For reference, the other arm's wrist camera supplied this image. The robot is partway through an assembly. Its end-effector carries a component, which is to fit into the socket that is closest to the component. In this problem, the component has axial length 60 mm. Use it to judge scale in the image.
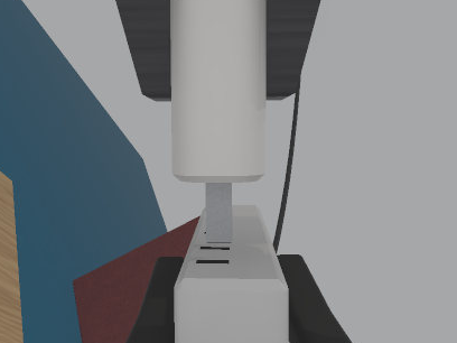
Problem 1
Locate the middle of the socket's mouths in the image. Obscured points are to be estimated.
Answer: (213, 254)
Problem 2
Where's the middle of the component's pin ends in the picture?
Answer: (219, 236)
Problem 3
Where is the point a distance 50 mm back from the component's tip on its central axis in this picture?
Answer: (218, 38)
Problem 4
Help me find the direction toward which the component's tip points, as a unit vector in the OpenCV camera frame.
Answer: [0.01, 1.00, 0.07]
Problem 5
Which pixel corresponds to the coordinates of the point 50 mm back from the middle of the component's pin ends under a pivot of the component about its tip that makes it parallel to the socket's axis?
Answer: (218, 38)
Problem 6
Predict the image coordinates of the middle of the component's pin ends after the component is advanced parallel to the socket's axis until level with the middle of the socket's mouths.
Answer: (219, 249)
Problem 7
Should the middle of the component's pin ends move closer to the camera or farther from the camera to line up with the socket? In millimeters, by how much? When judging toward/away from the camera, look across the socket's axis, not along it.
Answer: Closer, 5 mm
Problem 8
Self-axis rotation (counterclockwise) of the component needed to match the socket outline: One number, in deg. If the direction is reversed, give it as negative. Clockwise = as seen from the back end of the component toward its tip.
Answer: -2
